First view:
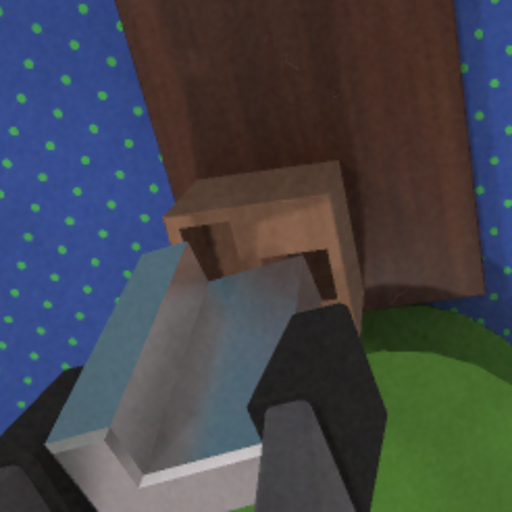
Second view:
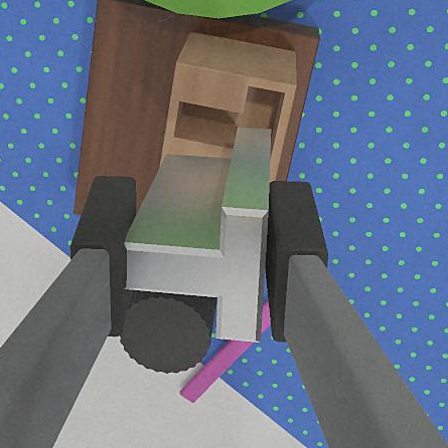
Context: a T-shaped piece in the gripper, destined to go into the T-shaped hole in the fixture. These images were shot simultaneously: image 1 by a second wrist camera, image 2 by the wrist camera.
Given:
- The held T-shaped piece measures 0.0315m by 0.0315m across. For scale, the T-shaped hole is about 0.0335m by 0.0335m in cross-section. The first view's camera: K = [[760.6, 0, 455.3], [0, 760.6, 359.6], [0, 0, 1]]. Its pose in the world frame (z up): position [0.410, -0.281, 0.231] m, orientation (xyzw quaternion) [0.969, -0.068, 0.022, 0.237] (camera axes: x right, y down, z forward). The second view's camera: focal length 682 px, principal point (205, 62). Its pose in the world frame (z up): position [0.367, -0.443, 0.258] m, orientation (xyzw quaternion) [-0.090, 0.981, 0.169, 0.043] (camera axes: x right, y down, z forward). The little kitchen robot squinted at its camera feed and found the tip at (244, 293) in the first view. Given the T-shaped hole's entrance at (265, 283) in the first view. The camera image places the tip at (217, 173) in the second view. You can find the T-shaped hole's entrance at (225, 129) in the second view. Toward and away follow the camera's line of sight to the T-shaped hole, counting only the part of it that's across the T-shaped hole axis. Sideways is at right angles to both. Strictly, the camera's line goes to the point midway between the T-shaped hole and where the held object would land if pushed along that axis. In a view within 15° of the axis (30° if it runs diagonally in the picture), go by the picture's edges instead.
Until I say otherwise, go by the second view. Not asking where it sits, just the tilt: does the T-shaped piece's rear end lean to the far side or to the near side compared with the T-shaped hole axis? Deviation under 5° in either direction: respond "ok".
near side
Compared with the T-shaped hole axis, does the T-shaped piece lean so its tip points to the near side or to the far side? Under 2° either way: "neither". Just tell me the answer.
far side
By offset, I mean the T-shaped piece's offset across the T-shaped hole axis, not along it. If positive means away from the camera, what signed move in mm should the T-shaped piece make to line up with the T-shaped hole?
-6 mm
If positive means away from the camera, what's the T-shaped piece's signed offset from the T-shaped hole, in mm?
+6 mm
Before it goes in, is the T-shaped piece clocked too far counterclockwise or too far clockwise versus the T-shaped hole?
counterclockwise
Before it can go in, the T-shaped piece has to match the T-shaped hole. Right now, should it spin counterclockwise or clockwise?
clockwise
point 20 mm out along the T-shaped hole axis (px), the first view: (252, 316)
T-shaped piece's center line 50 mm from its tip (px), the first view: (208, 443)
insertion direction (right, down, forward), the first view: [-0.07, -0.46, 0.89]
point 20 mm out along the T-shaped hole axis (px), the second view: (219, 156)
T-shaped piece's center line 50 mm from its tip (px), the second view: (198, 248)
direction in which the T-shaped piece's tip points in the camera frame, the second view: [0.10, -0.19, 0.98]
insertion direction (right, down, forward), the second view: [0.11, -0.32, 0.94]
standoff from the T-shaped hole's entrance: 21 mm
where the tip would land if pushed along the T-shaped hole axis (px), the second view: (223, 144)
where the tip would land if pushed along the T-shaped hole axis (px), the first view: (259, 261)
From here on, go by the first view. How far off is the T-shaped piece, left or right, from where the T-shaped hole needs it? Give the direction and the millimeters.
3 mm left
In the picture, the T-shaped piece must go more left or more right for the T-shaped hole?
More right
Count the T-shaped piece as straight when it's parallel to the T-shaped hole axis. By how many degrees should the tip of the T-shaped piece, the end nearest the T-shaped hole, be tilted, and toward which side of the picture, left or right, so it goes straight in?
5.0° to the right
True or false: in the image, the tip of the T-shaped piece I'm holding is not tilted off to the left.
False
